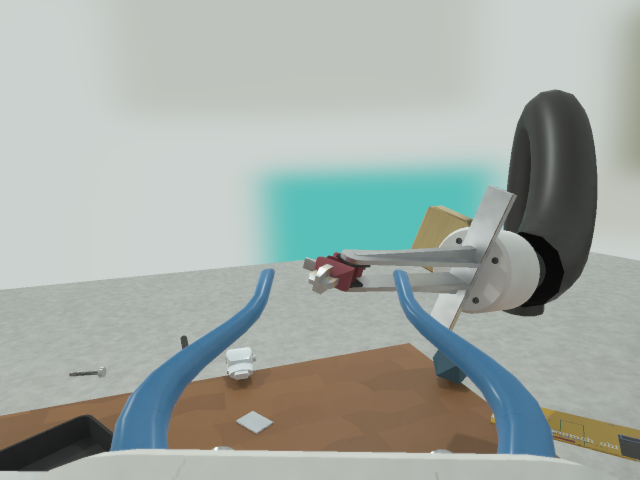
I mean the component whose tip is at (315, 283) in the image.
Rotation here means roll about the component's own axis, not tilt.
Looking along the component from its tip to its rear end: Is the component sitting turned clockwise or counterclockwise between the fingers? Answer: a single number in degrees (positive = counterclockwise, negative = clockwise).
5
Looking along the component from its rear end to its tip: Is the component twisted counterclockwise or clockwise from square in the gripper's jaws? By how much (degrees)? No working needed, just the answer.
Clockwise, 5°
